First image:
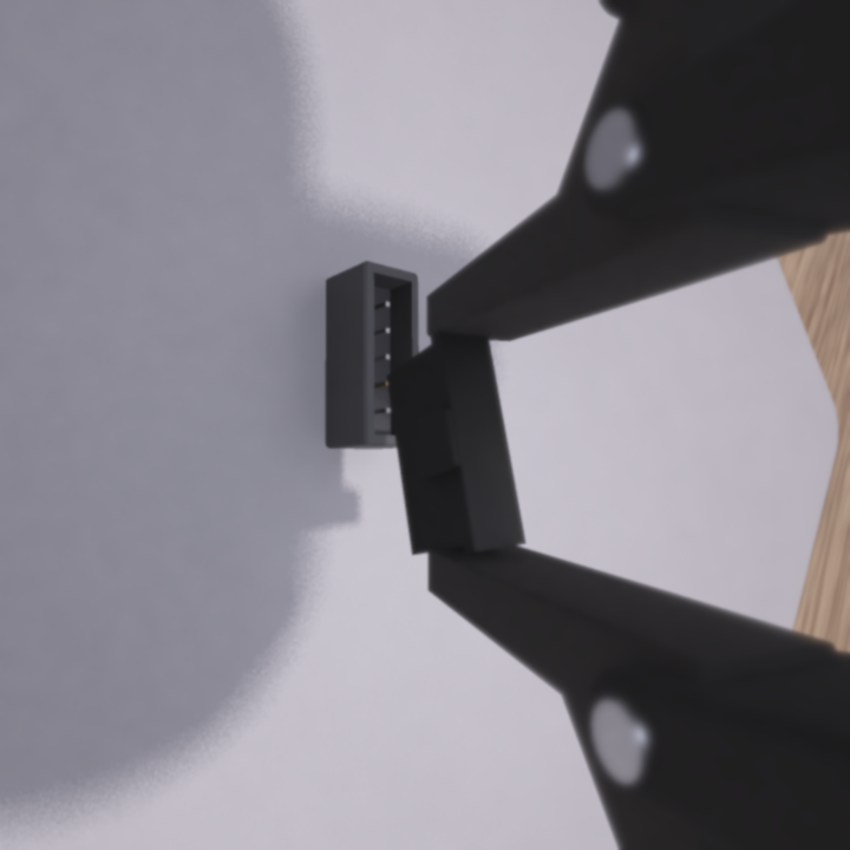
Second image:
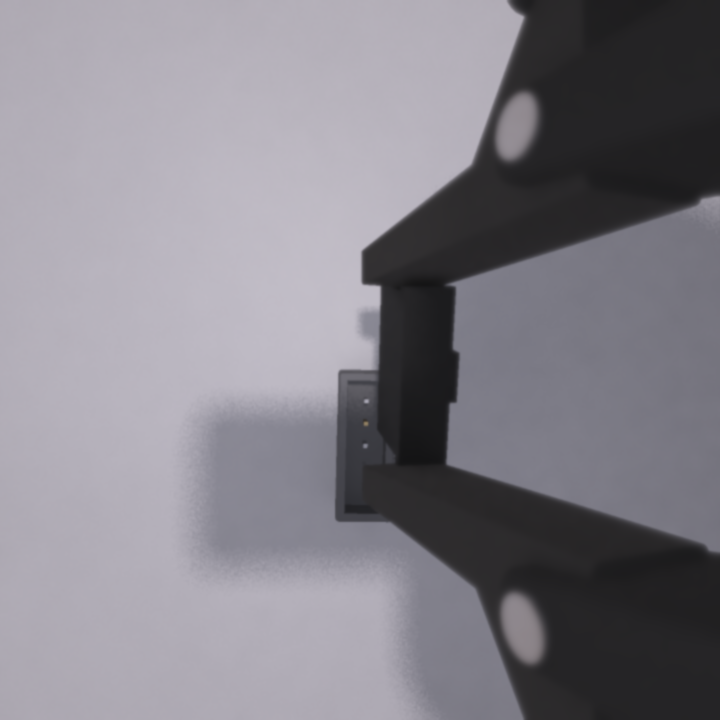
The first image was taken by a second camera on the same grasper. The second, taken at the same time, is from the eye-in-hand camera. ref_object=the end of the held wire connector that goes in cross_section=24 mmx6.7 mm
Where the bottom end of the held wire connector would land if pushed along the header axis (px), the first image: (371, 463)

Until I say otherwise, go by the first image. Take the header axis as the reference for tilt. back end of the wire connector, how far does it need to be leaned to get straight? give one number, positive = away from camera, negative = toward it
+7°
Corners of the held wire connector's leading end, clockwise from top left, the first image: (385, 376), (427, 377), (454, 549), (410, 555)
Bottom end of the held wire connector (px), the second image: (398, 358)

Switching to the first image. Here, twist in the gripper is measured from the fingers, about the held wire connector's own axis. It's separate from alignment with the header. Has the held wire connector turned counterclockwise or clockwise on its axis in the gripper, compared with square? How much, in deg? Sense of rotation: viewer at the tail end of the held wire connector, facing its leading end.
Counterclockwise, 2°
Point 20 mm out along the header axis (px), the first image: (487, 332)

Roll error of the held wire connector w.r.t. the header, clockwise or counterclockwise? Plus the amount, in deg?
Counterclockwise, 2°

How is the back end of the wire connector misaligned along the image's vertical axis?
Tilted up

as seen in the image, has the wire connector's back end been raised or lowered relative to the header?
it's been raised.
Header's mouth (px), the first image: (393, 355)

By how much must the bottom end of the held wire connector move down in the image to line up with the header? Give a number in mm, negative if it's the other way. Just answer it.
-16

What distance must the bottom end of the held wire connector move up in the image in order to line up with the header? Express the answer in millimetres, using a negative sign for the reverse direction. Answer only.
16

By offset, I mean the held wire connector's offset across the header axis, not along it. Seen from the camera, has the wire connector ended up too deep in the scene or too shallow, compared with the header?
Too shallow

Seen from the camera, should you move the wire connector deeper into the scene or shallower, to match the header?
Deeper
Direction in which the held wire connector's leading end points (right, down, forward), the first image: [-0.51, 0.26, 0.82]
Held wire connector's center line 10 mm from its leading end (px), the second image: (416, 372)
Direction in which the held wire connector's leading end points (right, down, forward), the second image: [-0.20, -0.21, 0.96]
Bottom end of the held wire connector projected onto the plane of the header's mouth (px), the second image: (391, 358)
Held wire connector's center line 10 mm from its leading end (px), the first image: (460, 444)
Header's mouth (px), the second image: (365, 447)
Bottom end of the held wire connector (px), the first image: (419, 462)

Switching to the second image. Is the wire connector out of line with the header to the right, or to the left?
right

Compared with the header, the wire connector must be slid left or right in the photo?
Left
